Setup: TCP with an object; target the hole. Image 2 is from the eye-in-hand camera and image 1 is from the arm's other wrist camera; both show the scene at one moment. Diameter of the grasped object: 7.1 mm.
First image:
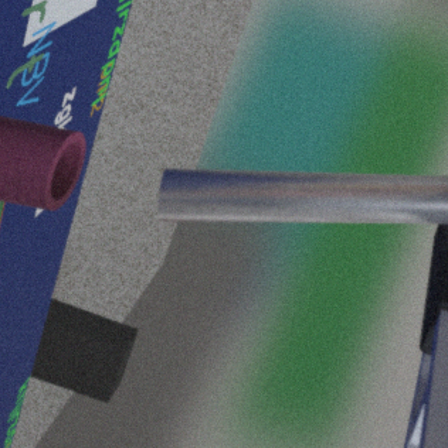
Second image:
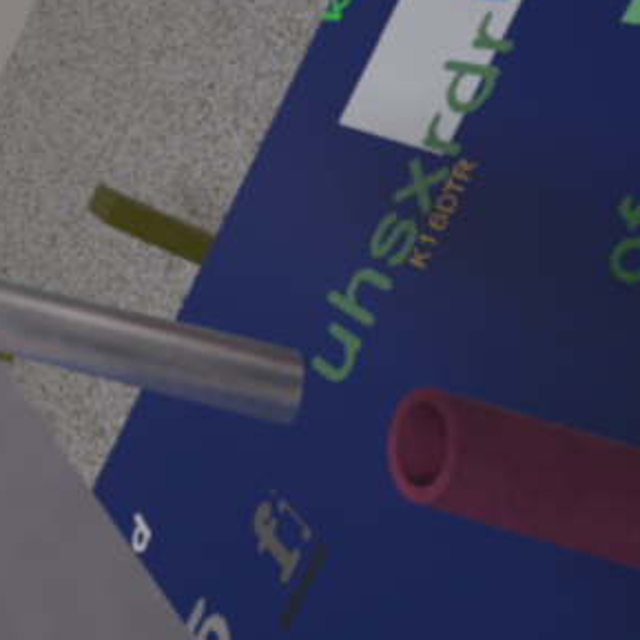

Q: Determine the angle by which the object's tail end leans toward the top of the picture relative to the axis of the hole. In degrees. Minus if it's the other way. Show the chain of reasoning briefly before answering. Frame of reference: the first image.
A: Tip at (163, 194)
30 mm back along its center line: (381, 198)
If it were straight, that would be at (378, 236)
The difference has a component of 38.1 px toward the top of the picture
At about 7.14 px/mm, that's 38.1 / 7.14 = 5.3 mm
Its tail end leans asin(5.3 / 30) = 10° that way, so its tip points toward the bottom of the picture
Final answer: 10

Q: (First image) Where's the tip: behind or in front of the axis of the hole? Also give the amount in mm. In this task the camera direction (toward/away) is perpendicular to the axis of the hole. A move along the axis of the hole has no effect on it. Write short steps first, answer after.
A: The first image: tip at (163, 194), hole at (66, 170)
The second image: tip at (291, 387), hole at (421, 443)
Let g be the gap along the axis, d the offset away from the first image's camera, and s the offset downward in the first image
s ≈ 0.6 mm
In the first image it looks 12.2 mm out along the axis: 0.94 g + 0.34 d = 12.2
In the second image it looks -1.7 mm across the axis (down is positive): -0.82 d - 0.58 s = -1.7
Solving: g = 12.4 mm, d = 1.6 mm
Final answer: behind, 1.6 mm

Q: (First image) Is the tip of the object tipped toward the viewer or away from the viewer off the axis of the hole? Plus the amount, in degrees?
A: toward, 5 degrees
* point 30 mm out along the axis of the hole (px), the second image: (109, 353)
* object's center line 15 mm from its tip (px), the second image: (130, 347)
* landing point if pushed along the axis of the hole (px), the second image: (420, 424)
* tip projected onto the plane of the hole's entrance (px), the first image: (69, 176)

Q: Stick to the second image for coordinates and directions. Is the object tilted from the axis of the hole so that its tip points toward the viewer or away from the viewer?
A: toward

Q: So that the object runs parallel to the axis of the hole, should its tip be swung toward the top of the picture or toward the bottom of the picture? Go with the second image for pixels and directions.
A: down

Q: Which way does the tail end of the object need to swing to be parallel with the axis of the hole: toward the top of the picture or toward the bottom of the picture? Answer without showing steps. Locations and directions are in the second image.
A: up
